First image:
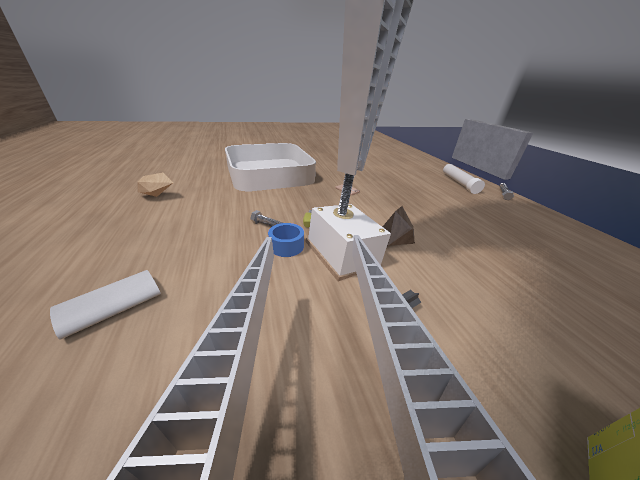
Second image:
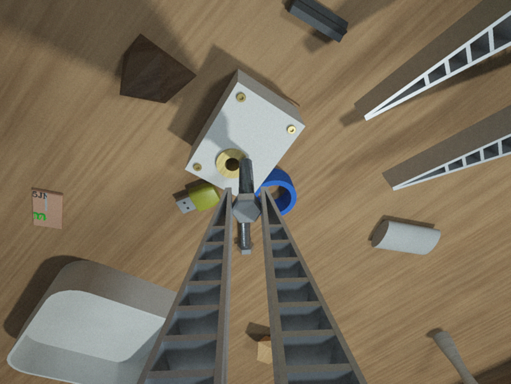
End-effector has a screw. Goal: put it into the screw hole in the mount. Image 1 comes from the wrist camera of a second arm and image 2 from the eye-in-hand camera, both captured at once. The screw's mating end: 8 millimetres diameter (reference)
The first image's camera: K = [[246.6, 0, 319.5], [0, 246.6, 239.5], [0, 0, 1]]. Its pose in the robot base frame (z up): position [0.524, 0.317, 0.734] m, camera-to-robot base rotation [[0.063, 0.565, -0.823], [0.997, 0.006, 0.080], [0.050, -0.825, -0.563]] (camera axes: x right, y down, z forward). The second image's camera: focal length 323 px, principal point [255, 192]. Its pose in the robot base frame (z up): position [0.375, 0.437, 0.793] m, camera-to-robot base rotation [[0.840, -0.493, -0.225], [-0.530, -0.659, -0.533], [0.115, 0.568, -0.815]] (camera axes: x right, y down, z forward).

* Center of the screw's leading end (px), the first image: [341, 213]
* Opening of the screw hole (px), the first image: [343, 212]
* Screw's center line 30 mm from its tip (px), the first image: [348, 179]
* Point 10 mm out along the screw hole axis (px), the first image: [345, 201]
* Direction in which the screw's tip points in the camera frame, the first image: [-0.14, 0.85, 0.52]
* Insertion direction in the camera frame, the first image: [-0.13, 0.84, 0.52]
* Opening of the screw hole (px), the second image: [232, 164]
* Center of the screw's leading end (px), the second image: [246, 163]
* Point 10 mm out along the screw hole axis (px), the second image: [231, 172]
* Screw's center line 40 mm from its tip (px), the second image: [246, 202]
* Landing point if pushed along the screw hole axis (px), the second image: [246, 162]
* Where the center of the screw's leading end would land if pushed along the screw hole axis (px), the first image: [341, 215]

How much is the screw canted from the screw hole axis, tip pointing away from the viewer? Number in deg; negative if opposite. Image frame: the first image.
0

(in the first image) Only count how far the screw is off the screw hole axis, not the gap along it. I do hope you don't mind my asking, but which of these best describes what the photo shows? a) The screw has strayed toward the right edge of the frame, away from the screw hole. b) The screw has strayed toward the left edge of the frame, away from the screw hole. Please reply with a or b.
b

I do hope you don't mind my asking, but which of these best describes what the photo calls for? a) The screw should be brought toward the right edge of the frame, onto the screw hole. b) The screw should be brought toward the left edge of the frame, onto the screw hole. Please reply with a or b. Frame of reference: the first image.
a

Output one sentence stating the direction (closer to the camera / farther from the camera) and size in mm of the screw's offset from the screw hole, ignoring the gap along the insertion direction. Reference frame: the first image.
The screw is 8.0 mm closer to the camera.

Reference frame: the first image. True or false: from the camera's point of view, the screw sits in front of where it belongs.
True
